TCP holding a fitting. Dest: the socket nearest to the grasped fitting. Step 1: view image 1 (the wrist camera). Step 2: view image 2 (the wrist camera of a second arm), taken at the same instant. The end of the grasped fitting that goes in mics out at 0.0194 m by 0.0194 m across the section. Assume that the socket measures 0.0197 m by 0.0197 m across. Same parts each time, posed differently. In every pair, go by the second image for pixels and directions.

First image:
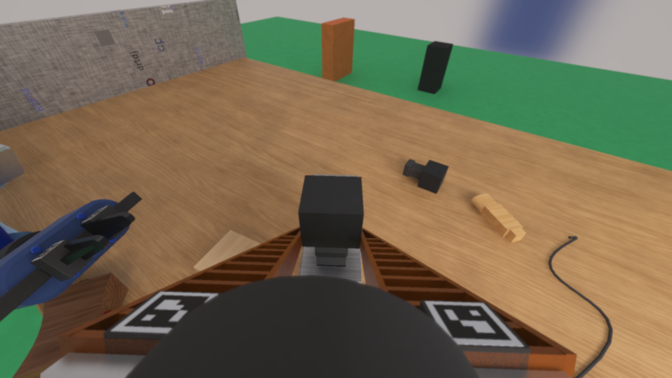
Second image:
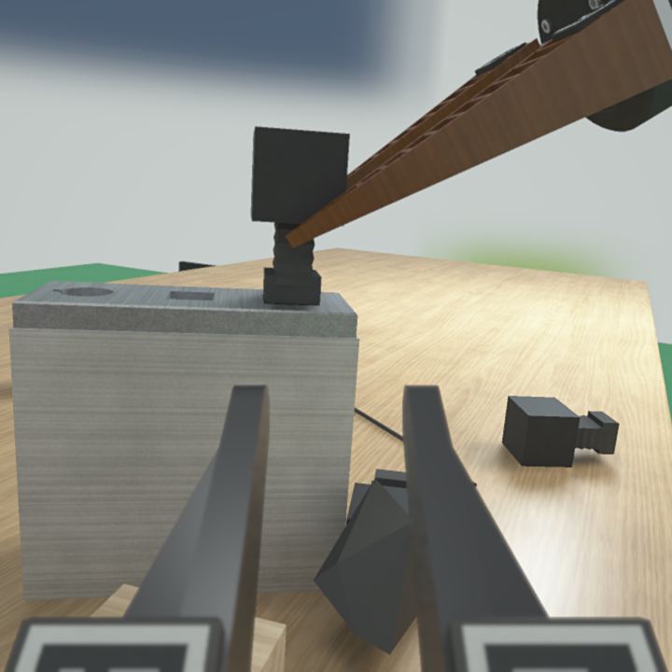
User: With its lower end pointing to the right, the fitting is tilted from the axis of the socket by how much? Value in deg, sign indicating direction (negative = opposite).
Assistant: 0
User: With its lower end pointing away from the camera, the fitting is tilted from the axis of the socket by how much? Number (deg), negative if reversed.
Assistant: 0
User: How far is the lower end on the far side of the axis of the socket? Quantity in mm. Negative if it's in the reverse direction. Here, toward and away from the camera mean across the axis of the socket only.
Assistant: 0
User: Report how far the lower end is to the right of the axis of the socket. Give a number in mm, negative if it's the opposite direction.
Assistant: 0
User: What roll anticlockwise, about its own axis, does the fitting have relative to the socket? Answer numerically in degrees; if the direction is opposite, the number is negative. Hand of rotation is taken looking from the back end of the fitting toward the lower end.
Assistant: 0

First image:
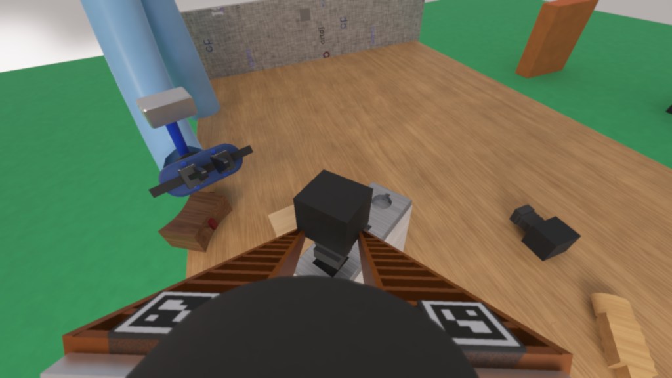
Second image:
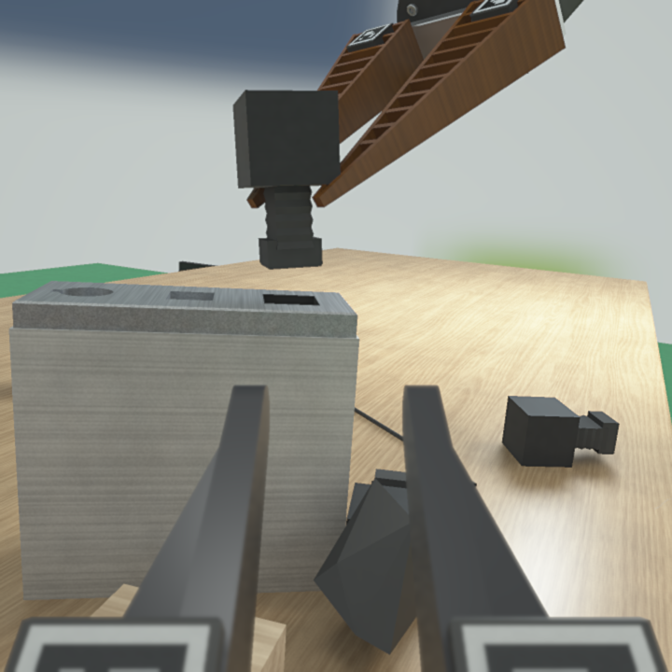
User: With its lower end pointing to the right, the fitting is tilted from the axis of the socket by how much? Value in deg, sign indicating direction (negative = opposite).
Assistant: 5
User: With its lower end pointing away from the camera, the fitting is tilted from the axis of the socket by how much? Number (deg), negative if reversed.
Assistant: -1
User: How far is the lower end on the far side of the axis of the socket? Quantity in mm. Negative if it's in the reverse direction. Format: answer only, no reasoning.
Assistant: 3
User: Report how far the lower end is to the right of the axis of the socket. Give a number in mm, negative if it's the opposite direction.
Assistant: -1
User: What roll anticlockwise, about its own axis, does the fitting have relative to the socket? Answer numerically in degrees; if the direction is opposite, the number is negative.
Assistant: 7
